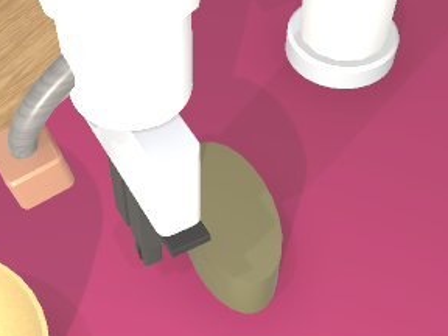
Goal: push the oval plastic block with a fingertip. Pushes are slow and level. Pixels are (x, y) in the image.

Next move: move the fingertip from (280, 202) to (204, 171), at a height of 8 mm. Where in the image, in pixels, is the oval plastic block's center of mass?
(229, 225)

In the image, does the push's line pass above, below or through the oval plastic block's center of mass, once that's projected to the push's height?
Above it

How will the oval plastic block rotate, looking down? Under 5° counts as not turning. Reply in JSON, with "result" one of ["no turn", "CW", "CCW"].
{"result": "CCW"}
